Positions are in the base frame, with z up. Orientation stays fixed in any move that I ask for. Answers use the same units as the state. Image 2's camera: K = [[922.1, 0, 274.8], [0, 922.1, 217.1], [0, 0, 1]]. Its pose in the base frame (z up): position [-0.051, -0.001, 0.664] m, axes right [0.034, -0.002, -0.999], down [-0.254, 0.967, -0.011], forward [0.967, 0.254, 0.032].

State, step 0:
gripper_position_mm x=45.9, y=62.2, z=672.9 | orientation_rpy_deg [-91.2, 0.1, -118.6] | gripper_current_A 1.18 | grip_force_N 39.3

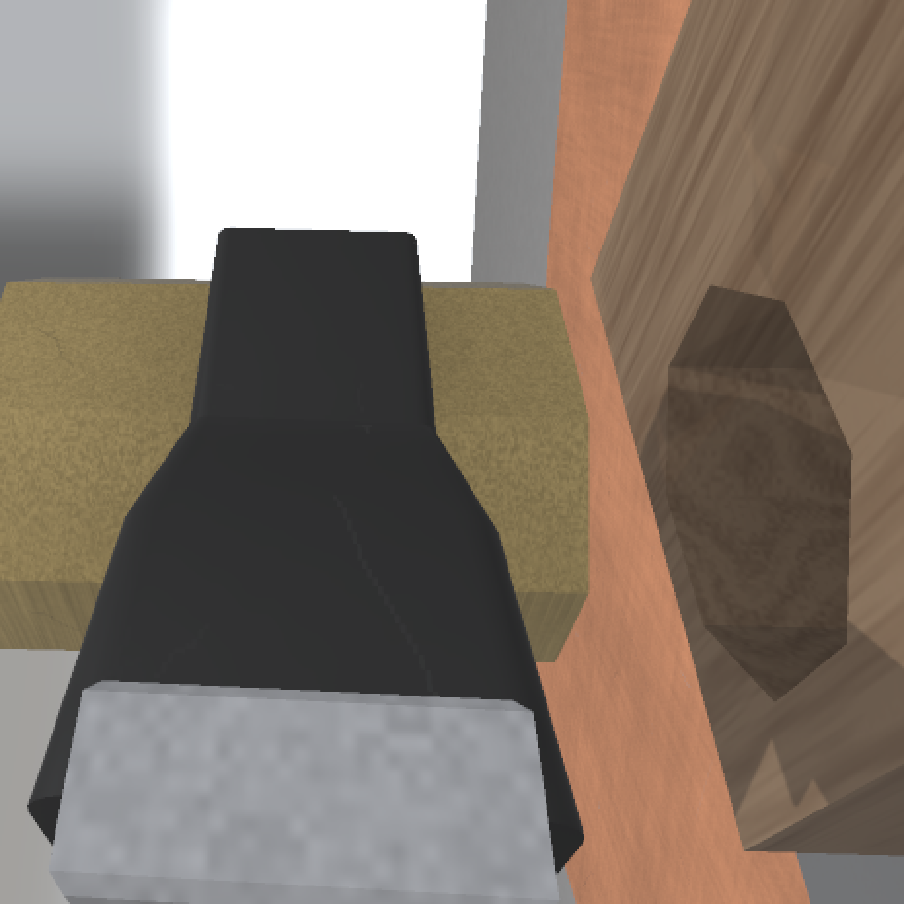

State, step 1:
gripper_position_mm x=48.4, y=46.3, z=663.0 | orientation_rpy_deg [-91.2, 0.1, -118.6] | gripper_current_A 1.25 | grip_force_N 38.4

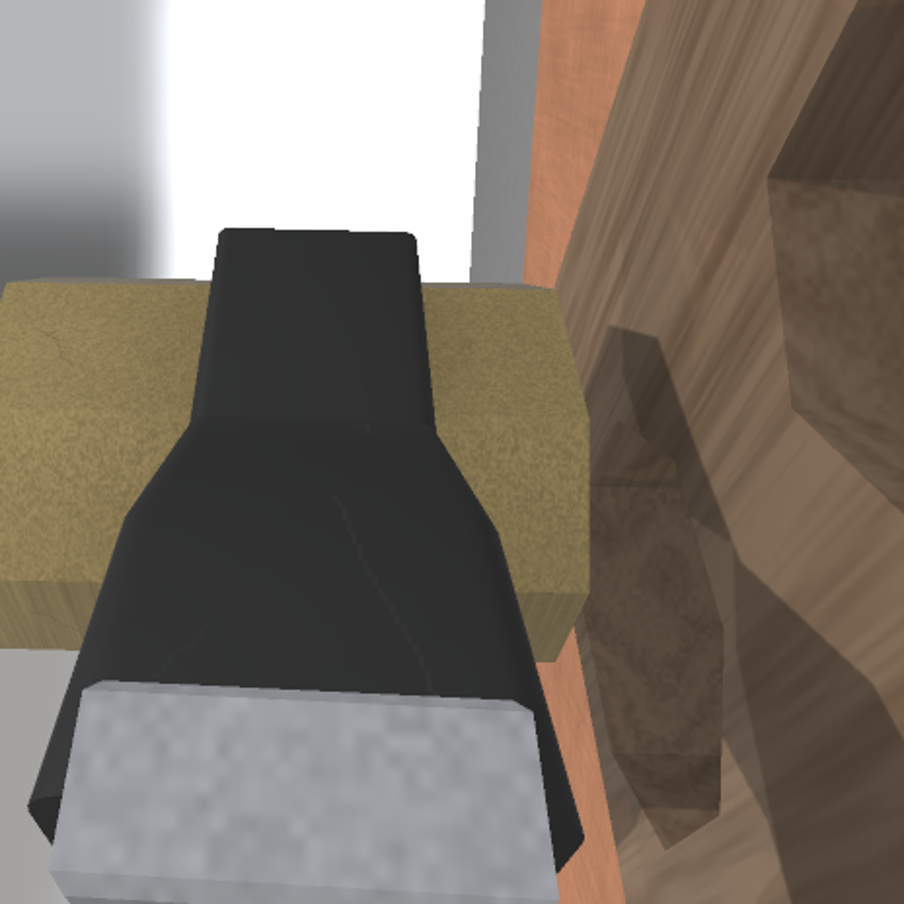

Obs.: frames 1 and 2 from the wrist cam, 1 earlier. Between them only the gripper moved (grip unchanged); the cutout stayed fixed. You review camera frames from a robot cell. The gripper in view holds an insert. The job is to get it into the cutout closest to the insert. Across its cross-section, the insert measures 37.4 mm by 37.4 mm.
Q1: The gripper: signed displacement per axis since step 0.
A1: x=2.5, y=-15.9, z=-9.9
